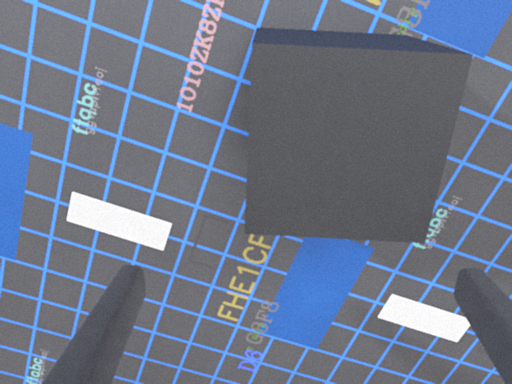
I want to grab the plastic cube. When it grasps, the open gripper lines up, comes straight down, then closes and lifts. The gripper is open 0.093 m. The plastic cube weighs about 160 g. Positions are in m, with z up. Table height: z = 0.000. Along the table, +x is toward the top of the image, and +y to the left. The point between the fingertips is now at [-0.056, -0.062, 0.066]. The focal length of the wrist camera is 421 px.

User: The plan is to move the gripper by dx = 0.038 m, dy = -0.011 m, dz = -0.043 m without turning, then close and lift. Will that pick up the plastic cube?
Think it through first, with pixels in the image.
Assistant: Open fingertips: [195, 120] and [459, 120]
Their height above the table: 0.023 m
Way in: clear.
The fingers overlap it by 0.033 m from their tips.
Width at the pads: 0.056 m
Once gripped, the pads press on it head-on.
Weight: about 160 g
Center of mass: [333, 125], 0.000 m horizontally from the middle of where it's gripped
The pads can hold that.
Answer: Yes.
